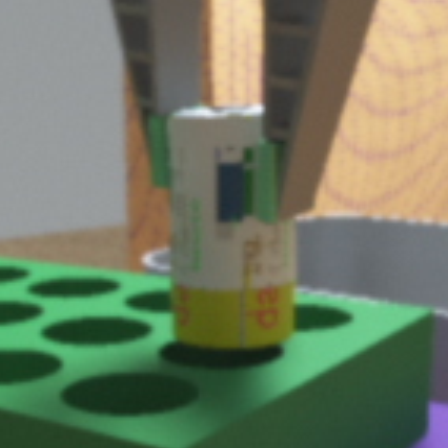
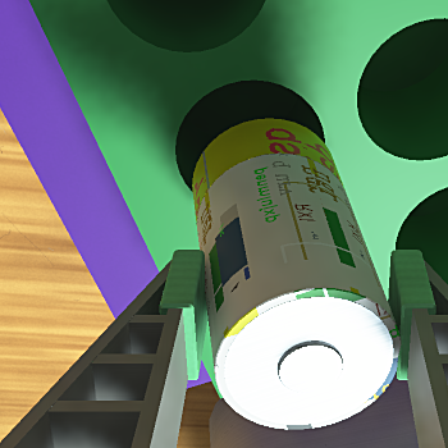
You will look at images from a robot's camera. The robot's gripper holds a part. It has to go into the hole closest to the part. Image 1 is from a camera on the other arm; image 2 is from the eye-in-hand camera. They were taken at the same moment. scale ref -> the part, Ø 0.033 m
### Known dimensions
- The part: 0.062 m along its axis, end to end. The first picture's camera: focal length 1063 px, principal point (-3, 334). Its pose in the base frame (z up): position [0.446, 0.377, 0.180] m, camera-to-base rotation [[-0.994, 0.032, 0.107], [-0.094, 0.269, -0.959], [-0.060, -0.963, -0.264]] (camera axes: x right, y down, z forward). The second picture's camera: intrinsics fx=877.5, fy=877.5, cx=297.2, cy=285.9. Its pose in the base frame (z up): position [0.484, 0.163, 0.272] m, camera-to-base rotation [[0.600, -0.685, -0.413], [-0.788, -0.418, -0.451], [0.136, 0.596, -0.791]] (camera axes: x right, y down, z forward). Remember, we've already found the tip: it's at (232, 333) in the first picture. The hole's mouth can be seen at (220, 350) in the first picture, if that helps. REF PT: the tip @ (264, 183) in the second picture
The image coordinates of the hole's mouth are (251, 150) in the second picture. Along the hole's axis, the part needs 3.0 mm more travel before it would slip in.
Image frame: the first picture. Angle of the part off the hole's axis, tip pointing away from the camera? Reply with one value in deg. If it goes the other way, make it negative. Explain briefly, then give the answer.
If it were straight, the part would be seen about 74° from end-on
It's seen about 76° from end-on
Its tail end leans 76 - 74 = 2° farther from the camera, so its tip points closer to the camera
Answer: -2
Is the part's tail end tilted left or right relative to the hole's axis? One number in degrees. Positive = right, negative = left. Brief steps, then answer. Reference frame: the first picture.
Tip at (232, 333)
50 mm back along its center line: (231, 152)
If it were straight, that would be at (231, 153)
The difference has a component of 0.6 px left
At about 3.87 px/mm, that's 0.6 / 3.87 = 0.2 mm
Its tail end leans asin(0.2 / 50) = 0° that way
Answer: 0
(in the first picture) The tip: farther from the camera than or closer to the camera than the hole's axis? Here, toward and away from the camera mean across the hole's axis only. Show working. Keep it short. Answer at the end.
The first picture: tip at (232, 333), hole at (220, 350)
The second picture: tip at (264, 183), hole at (251, 150)
Let g be the gap along the axis, d the offset away from the first picture's camera, and s the offset to the right in the first picture
s ≈ 3.2 mm
In the first picture it looks 4.8 mm out along the axis: 0.96 g + 0.28 d = 4.8
In the second picture it looks 1.6 mm across the axis (right is positive): 0.62 d - 0.79 s = 1.6
Solving: g = 3.1 mm, d = 6.7 mm
Answer: farther
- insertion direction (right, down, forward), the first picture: [0.06, 0.96, 0.26]
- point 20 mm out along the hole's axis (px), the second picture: (260, 196)
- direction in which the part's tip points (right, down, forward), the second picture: [-0.16, -0.61, 0.78]
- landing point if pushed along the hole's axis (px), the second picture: (263, 177)
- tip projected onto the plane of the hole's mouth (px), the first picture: (232, 344)
